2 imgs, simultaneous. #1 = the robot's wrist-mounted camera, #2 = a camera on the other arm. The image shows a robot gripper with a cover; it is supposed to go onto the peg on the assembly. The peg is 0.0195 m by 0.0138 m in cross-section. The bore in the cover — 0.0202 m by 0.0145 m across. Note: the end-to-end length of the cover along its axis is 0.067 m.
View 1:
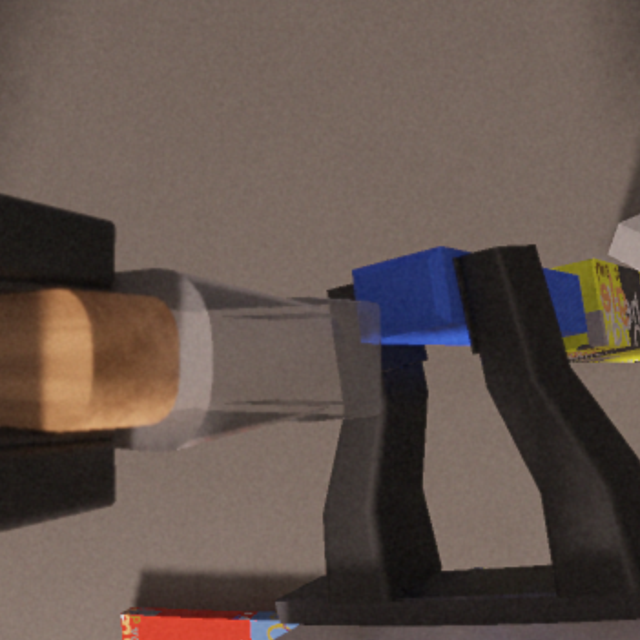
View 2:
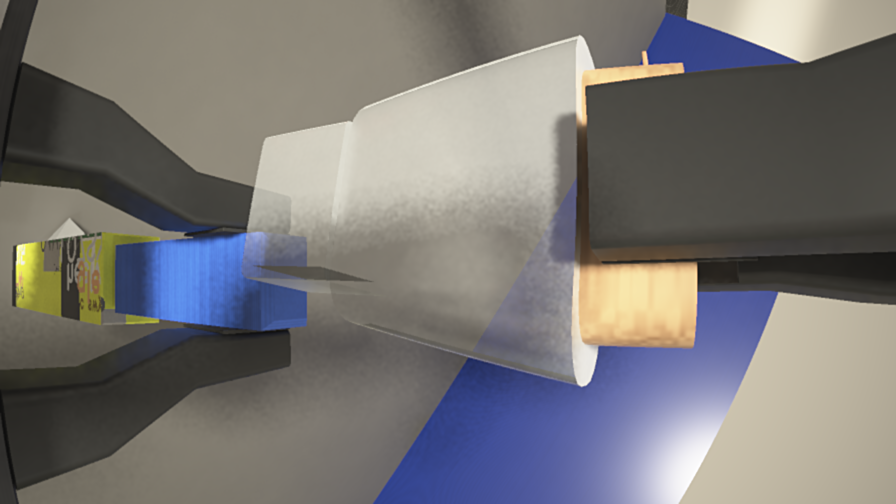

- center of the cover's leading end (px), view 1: (321, 359)
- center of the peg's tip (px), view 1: (394, 294)
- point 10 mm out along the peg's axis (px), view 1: (361, 291)
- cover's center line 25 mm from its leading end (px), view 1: (225, 360)
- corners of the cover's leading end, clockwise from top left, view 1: (266, 307), (381, 302), (382, 415), (267, 411)
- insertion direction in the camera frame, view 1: [0.55, 0.03, 0.83]
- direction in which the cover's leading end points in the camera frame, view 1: [0.53, 0.03, 0.85]
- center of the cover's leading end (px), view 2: (288, 217)
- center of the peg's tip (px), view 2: (291, 281)
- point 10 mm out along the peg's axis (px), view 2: (328, 281)
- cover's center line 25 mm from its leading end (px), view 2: (406, 211)
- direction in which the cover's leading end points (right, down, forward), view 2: [-0.90, 0.00, 0.44]
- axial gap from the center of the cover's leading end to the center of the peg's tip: 8 mm
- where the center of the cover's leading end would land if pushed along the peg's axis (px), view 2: (258, 220)
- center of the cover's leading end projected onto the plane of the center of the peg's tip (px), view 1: (349, 359)
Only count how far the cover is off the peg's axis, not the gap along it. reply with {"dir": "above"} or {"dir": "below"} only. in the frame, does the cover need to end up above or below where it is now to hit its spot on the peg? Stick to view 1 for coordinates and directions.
{"dir": "above"}
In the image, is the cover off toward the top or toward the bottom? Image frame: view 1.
Bottom
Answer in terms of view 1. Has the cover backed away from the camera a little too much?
Yes
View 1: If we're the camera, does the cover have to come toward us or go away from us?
toward us
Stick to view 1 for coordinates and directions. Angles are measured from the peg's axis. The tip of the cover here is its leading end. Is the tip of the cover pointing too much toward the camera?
No
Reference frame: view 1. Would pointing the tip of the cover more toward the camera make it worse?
No
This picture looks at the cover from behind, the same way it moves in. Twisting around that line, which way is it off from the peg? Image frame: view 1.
Clockwise.
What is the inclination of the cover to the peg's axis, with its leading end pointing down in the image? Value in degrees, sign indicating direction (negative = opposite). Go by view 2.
-1
